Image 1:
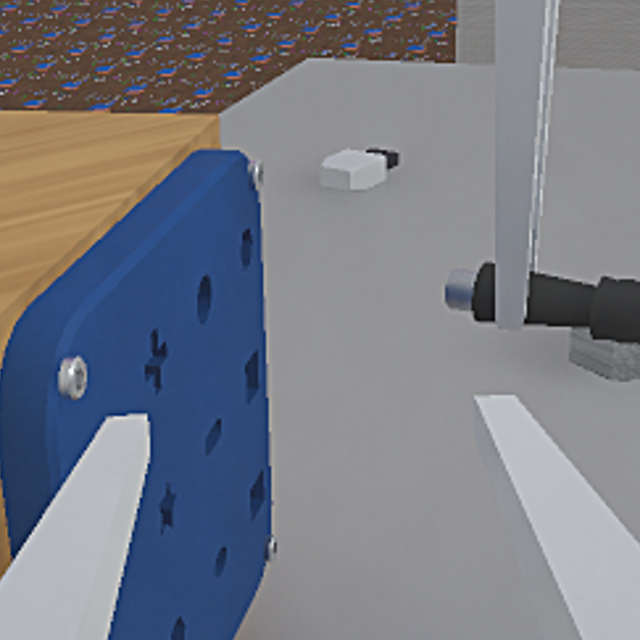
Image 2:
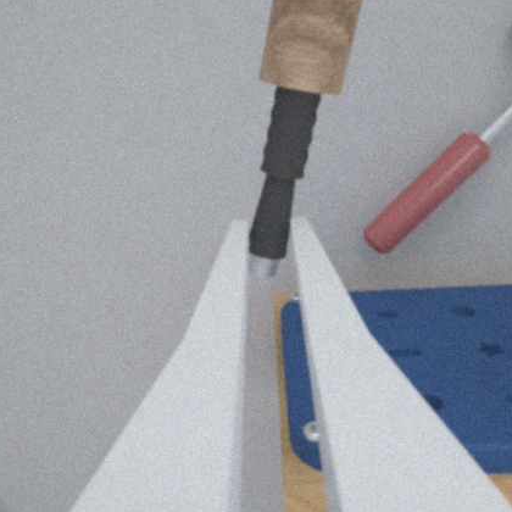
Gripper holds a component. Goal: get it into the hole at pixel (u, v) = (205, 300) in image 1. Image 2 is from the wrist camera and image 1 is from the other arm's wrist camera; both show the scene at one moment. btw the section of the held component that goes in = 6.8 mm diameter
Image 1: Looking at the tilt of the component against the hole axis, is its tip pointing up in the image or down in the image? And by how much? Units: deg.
up, 4°
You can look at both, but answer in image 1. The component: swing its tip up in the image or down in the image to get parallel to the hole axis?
down
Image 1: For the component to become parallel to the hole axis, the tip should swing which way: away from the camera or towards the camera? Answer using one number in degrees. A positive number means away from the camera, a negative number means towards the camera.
-13
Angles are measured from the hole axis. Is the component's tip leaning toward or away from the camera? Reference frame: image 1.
It's leaning away from the camera.
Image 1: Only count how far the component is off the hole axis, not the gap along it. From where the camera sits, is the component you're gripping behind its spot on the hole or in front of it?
Behind
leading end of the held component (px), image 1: [452, 287]
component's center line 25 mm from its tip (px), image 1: [605, 308]
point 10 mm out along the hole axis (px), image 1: [272, 304]
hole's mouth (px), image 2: [426, 401]
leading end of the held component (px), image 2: [261, 271]
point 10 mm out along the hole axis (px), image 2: [428, 363]
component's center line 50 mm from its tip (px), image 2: [306, 50]
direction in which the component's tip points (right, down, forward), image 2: [-0.16, 0.92, 0.36]
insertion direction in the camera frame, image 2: [0.08, 0.94, 0.34]
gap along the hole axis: 30.2 mm
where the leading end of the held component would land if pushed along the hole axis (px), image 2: [268, 382]
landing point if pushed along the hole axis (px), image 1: [271, 278]
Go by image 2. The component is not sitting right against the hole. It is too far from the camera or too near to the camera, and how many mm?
Too far from the camera, by 5.5 mm.
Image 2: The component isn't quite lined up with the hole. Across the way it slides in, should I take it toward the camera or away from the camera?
toward
